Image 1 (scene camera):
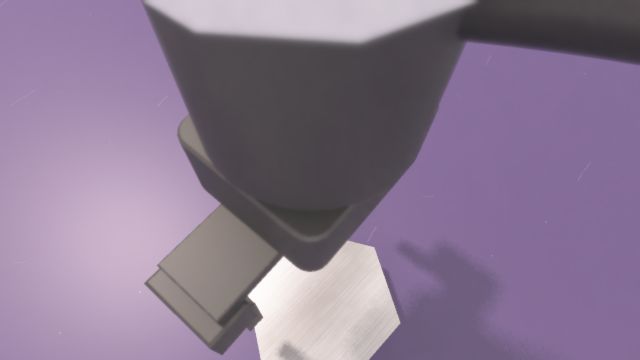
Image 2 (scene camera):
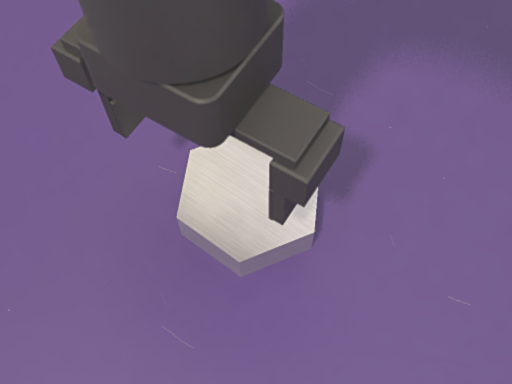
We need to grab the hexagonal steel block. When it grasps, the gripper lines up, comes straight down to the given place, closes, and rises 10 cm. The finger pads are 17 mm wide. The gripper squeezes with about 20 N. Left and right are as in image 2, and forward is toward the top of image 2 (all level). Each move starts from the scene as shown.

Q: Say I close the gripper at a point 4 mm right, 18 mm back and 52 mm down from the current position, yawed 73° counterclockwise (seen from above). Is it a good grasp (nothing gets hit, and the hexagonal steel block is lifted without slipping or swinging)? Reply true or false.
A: false

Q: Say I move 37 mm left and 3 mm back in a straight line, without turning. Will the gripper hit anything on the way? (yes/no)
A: no

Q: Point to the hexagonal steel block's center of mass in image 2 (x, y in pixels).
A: (250, 199)

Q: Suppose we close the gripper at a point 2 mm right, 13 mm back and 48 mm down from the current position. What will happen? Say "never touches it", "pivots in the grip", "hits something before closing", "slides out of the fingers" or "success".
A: slides out of the fingers

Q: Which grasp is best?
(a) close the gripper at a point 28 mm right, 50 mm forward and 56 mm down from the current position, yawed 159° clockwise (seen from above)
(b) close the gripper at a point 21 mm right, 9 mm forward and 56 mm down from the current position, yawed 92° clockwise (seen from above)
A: (b)

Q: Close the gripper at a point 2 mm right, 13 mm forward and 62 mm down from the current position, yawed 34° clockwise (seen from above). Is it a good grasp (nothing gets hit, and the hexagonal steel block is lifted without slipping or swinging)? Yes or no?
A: No

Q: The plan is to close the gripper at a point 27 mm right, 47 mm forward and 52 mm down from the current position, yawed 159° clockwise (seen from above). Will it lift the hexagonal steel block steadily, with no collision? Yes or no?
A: No

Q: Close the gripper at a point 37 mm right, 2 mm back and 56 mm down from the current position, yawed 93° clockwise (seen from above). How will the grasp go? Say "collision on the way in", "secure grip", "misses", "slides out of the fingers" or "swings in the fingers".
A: secure grip
